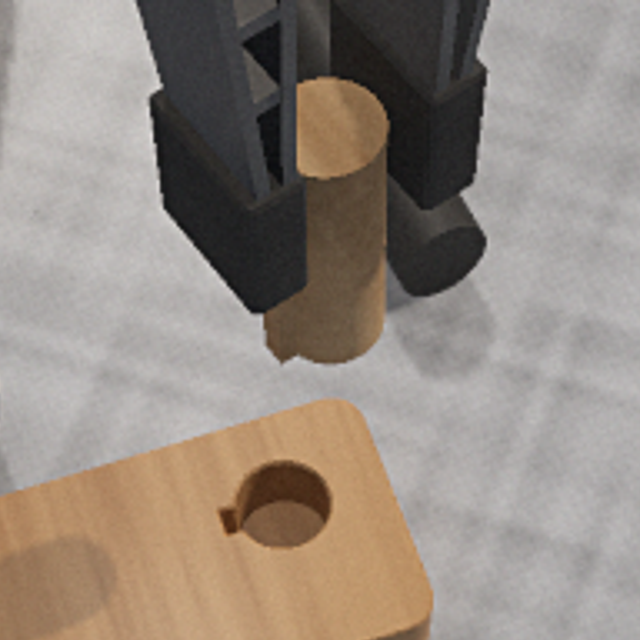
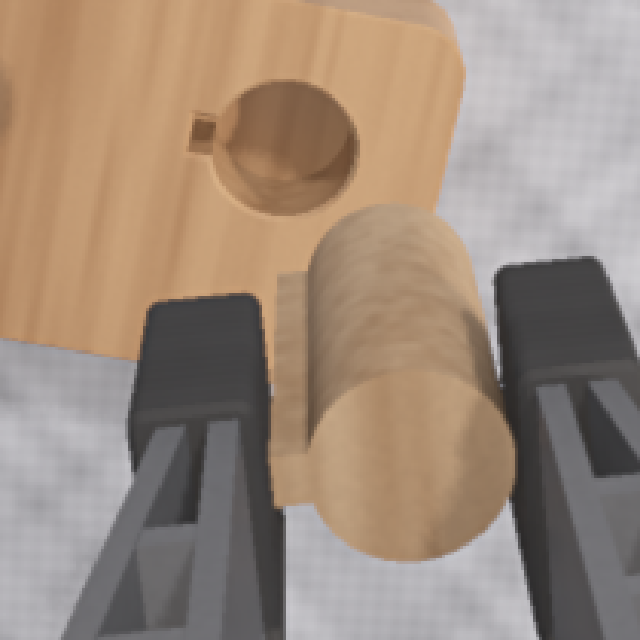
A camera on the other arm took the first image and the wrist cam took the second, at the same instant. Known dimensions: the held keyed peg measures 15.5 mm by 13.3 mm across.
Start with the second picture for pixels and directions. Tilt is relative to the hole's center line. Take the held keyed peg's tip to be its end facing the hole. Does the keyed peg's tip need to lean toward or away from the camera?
It needs to lean toward the camera.

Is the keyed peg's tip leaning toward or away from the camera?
It's leaning away from the camera.

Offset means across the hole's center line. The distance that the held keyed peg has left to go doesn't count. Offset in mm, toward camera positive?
0.8 mm

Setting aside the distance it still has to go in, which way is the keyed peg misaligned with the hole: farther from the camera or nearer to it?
Nearer

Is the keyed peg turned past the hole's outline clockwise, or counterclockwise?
counterclockwise

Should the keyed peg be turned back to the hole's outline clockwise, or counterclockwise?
clockwise
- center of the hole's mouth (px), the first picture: (282, 504)
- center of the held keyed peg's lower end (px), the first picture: (331, 319)
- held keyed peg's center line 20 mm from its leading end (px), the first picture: (327, 206)
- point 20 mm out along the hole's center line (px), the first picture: (278, 425)
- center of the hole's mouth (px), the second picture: (283, 151)
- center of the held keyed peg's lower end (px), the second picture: (390, 282)
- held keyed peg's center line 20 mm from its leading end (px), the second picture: (402, 388)
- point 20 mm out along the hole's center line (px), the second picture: (281, 227)
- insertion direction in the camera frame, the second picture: [-0.09, -0.29, 0.95]
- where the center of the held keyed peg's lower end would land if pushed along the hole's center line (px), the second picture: (374, 139)
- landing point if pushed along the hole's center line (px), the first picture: (330, 470)
